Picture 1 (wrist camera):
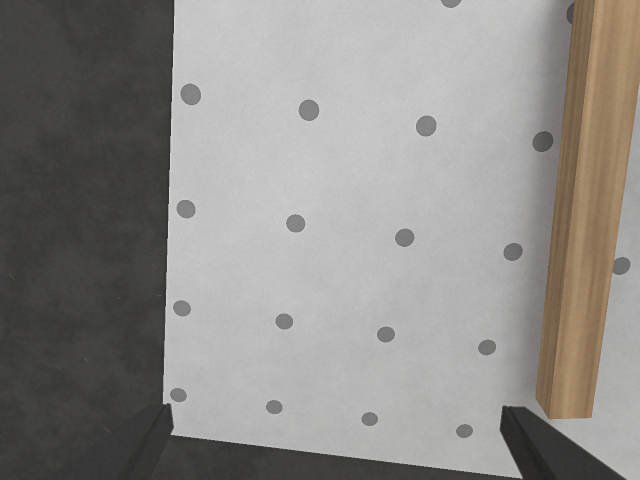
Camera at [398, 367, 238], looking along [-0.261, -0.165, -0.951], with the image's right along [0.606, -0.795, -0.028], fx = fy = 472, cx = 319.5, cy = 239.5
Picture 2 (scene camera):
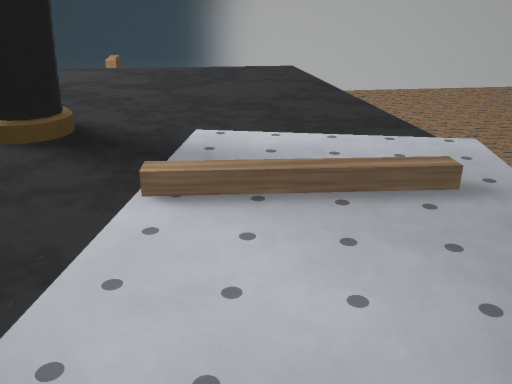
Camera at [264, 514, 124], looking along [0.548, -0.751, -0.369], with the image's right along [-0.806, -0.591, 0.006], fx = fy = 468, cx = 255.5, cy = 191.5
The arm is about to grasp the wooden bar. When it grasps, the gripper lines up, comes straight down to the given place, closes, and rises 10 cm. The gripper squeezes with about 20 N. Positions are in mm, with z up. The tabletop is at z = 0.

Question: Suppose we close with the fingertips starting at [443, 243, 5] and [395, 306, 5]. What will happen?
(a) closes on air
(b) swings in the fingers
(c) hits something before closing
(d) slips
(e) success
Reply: c
